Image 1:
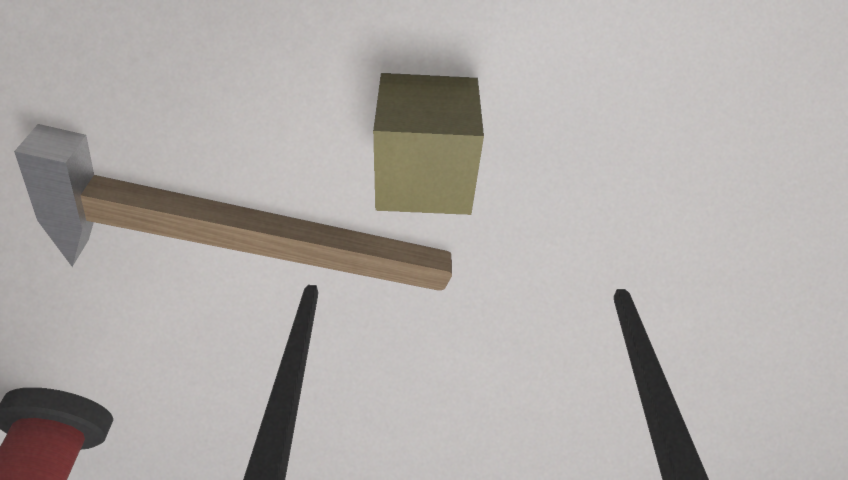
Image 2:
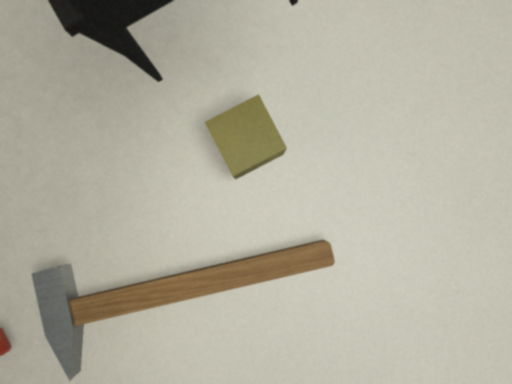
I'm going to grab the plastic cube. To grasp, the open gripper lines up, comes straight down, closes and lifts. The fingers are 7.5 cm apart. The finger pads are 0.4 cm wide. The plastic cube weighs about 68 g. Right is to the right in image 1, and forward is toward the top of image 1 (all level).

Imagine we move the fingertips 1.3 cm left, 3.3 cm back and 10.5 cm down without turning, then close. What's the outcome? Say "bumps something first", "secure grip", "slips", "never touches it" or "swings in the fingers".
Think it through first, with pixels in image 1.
Open fingertips: (334, 141) and (507, 143)
Their height above the table: 2.1 cm
Way in: clear.
The fingers overlap it by 2.1 cm from their tips.
Width at the pads: 4.1 cm
Once gripped, the pads press on it head-on.
Weight: about 68 g
Center of mass: (426, 144), 0.1 cm horizontally from the middle of where it's gripped
The pads can hold that.
Answer: secure grip

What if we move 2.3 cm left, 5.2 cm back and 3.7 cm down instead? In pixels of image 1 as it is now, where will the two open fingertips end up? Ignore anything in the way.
(291, 293) and (492, 295)

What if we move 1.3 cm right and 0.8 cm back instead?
(372, 307) and (658, 311)

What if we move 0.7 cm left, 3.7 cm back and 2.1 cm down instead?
(323, 305) and (549, 308)

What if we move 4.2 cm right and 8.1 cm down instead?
(468, 108) and (680, 111)

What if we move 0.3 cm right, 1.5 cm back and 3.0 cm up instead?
(320, 431) and (640, 436)

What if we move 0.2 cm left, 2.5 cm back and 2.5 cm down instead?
(334, 273) and (568, 277)

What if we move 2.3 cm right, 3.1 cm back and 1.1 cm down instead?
(413, 321) and (656, 324)
